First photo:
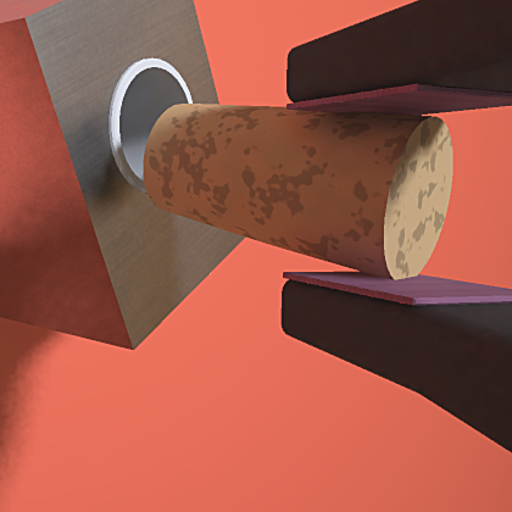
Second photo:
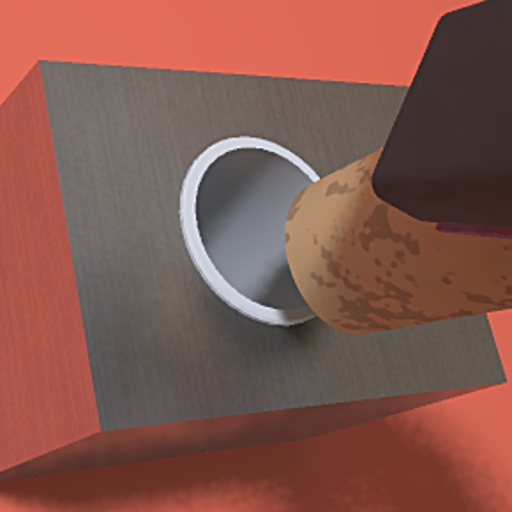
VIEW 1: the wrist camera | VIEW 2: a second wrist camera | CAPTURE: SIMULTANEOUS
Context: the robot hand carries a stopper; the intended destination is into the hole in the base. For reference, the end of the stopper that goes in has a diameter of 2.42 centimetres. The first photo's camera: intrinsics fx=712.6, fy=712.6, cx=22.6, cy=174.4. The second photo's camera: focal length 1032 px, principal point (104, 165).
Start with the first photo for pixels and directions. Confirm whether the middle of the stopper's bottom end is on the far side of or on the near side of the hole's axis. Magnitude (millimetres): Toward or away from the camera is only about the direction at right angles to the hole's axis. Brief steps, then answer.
The first photo: tip at (177, 157), hole at (157, 126)
The second photo: tip at (342, 256), hole at (269, 226)
Let g be the gap along the axis, d the offset away from the first photo's camera, and s the offset downward in the first photo
s ≈ 6.5 mm
In the first photo it looks 3.7 mm out along the axis: 0.8 g + 0.6 d - 0.02 s = 3.7
In the second photo it looks 8.6 mm across the axis (down is positive): -0.69 d + 0.72 s = 8.6
Solving: g = 9.0 mm, d = -5.7 mm
=> 5.7 mm to the near side
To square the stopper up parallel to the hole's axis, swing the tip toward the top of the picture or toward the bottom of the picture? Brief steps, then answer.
Tip at (177, 157)
30 mm back along its center line: (325, 183)
If it were straight, that would be at (328, 156)
The difference has a component of 27.2 px toward the bottom of the picture
At about 6.0 px/mm, that's 27.2 / 6.0 = 4.5 mm
Its tail end leans asin(4.5 / 30) = 9° that way, so its tip points toward the top of the picture
=> Down
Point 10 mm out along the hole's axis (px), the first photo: (197, 124)
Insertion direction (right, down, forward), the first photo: [-0.67, -0.01, 0.74]
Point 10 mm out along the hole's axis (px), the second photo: (311, 201)
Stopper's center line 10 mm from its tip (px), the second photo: (399, 237)
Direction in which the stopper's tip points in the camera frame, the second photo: [-0.57, 0.32, 0.76]
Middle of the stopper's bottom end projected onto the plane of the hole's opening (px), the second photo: (302, 276)
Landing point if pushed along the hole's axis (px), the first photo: (141, 158)
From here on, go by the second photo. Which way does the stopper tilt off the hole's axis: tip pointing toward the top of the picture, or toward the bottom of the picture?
Up
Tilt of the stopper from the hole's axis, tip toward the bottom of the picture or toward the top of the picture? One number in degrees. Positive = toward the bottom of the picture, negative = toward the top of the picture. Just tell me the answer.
-6
